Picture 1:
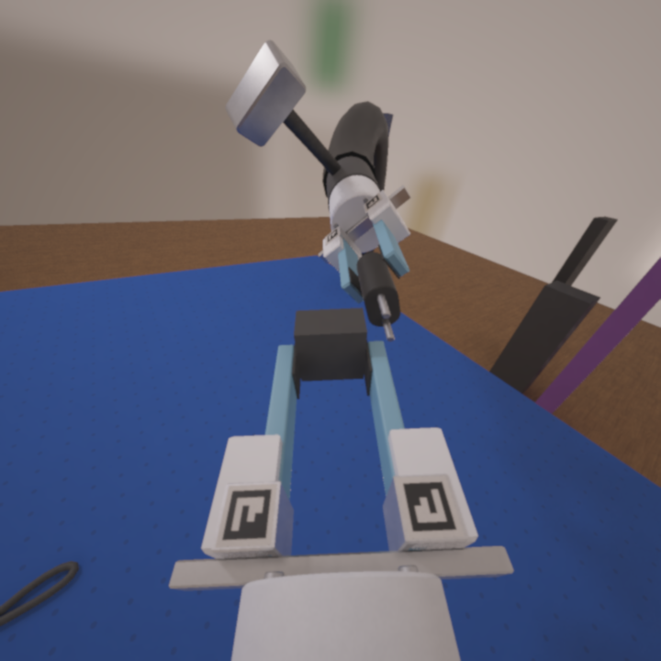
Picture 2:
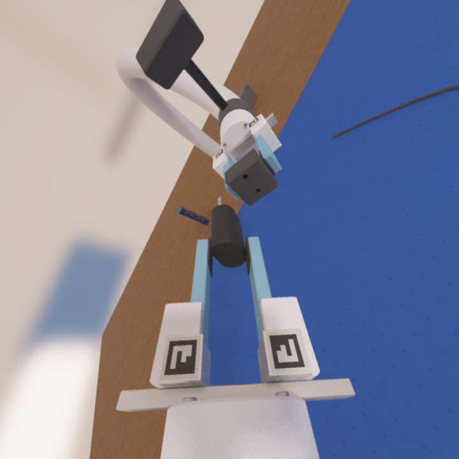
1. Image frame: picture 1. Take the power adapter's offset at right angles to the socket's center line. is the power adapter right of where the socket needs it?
yes
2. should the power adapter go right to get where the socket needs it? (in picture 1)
no
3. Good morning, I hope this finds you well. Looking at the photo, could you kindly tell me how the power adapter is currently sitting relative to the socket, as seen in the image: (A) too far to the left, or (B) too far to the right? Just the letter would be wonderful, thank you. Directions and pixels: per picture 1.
B
